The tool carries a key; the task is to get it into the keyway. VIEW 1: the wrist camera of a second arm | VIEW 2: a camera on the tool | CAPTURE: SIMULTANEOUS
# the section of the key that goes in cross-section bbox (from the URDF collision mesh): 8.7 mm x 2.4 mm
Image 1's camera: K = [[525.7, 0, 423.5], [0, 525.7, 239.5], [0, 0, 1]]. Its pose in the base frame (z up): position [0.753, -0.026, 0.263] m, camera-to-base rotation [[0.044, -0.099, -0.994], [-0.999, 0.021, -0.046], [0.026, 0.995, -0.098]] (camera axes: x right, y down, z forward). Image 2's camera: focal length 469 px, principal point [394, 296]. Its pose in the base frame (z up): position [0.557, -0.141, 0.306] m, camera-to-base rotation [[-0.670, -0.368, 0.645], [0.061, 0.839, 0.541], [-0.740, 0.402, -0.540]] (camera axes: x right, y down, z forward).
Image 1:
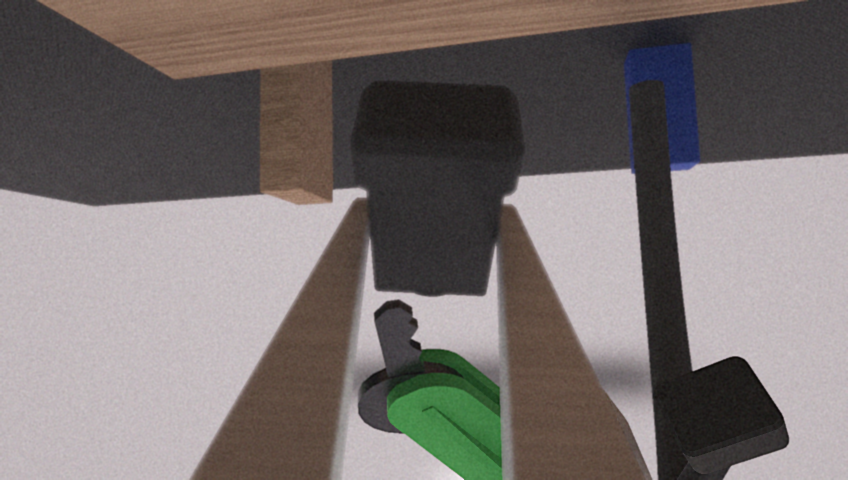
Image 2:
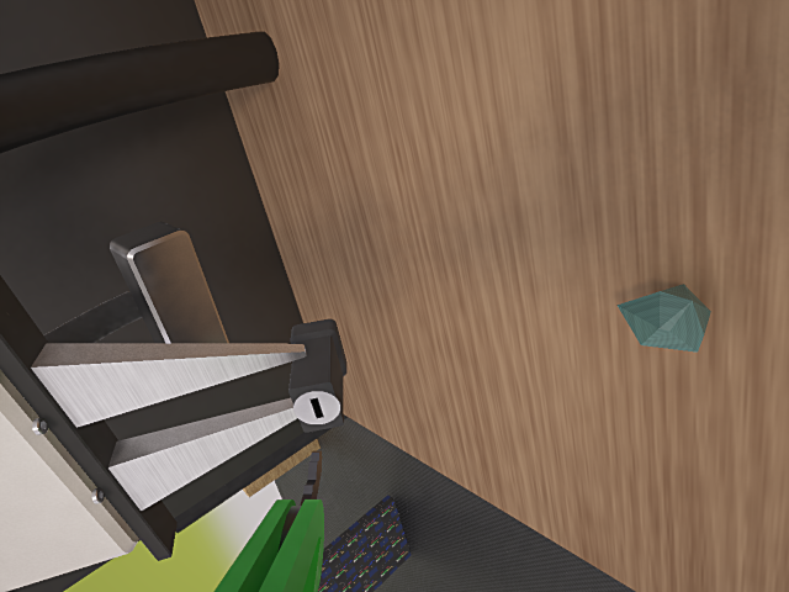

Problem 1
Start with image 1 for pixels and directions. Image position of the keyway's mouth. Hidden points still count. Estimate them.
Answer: [431, 264]
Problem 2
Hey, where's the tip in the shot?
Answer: [393, 304]
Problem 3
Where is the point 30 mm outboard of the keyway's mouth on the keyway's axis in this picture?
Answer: [427, 348]
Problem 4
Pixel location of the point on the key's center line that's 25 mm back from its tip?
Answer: [407, 374]
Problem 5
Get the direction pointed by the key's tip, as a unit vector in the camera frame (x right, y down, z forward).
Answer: [-0.09, -0.73, -0.68]
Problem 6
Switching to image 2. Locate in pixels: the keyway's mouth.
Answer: [317, 408]
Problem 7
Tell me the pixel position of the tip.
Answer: [318, 454]
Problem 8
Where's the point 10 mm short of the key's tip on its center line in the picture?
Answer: [312, 480]
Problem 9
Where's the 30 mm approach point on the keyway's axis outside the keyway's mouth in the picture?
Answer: [313, 491]
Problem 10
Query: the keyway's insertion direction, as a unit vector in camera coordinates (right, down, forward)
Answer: [-0.10, -0.53, 0.84]
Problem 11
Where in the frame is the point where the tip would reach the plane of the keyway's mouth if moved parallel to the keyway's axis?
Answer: [319, 424]
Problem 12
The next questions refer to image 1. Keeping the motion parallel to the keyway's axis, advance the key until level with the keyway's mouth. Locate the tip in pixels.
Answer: [391, 266]
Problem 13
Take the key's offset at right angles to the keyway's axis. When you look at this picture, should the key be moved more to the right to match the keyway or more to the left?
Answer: right
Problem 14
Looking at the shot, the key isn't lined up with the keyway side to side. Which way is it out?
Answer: Left
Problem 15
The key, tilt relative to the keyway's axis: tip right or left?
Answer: left
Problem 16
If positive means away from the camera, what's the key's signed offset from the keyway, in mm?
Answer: -0.6 mm
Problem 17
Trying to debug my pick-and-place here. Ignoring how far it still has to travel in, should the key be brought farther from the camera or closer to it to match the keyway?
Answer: Farther
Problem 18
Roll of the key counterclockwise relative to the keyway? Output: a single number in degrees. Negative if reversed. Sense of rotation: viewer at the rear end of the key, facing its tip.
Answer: -9
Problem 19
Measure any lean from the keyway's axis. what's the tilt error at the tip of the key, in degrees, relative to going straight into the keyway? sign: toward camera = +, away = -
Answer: -5°
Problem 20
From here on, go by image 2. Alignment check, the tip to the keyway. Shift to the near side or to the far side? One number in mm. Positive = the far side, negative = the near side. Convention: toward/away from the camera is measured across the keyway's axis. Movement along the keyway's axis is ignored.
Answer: -7.3
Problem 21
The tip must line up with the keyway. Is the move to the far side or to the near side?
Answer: near side
